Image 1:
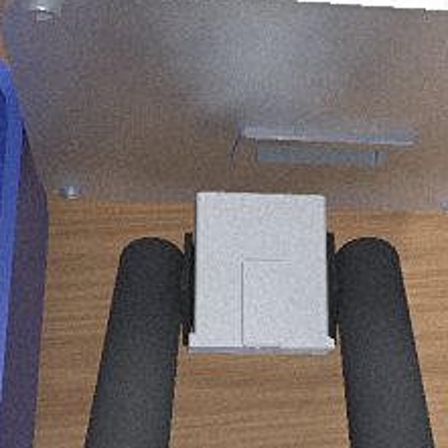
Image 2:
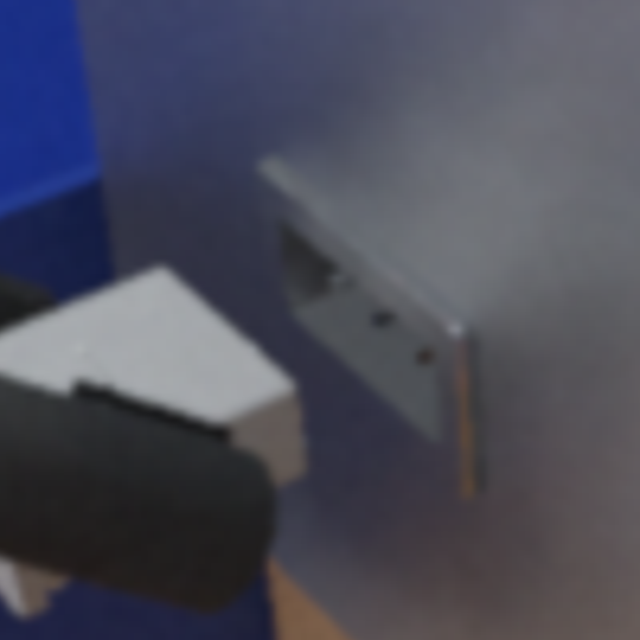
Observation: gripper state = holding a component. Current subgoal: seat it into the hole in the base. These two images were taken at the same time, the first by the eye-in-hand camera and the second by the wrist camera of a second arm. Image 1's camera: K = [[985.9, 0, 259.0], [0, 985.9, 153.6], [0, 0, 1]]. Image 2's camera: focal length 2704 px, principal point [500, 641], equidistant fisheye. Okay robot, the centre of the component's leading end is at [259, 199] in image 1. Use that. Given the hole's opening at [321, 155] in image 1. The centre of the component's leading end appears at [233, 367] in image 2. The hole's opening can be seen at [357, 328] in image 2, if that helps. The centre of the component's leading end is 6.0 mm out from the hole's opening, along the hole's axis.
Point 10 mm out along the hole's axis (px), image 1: [322, 215]
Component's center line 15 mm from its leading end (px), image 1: [259, 289]
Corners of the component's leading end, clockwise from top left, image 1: [197, 190], [326, 194], [317, 207], [194, 204]
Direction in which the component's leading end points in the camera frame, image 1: [0.00, -0.95, 0.30]
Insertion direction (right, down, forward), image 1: [0.00, -0.95, 0.30]
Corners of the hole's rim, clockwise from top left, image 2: [278, 214], [434, 347], [440, 448], [288, 311]
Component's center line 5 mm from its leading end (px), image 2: [177, 392]
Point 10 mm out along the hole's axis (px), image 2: [240, 378]
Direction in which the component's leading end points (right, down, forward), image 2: [0.82, -0.41, 0.39]
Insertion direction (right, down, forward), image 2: [0.82, -0.41, 0.39]
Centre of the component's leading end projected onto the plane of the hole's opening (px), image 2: [300, 339]
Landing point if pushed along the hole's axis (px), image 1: [259, 164]
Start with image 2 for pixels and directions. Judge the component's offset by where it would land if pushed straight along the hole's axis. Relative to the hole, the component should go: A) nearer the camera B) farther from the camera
A
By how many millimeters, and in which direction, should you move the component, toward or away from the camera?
11.2 mm toward the camera
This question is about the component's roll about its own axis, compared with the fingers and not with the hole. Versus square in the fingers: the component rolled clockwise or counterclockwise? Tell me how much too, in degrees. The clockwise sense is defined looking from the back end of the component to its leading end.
6 degrees clockwise
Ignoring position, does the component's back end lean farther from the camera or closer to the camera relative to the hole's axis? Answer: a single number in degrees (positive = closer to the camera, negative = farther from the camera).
0
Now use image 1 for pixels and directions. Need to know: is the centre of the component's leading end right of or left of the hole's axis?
Left
